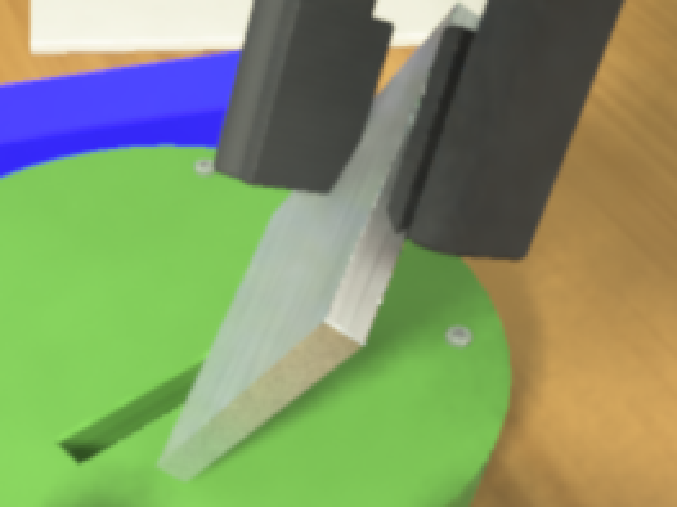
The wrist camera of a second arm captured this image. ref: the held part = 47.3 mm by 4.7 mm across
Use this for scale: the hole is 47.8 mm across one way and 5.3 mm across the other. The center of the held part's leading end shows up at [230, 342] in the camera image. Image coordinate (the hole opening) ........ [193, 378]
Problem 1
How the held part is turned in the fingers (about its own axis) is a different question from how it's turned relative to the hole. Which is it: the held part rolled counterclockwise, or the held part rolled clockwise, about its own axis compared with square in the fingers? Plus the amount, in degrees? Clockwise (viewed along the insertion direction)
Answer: counterclockwise, 31 degrees

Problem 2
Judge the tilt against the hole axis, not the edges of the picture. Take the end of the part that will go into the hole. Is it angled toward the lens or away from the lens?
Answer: Away from the lens

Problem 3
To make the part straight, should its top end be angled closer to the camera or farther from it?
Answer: It should be angled farther from the camera.
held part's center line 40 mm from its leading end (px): [377, 197]

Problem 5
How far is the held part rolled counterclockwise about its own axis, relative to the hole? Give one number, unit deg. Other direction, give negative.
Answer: 31

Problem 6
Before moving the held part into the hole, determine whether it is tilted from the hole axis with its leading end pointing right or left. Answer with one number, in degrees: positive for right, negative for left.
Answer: -21
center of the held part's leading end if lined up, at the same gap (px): [196, 339]

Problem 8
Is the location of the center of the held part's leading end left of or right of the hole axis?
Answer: right

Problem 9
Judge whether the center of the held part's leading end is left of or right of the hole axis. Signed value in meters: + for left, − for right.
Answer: -0.005
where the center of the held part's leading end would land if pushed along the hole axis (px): [226, 381]
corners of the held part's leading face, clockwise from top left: [271, 215], [297, 231], [184, 483], [155, 466]
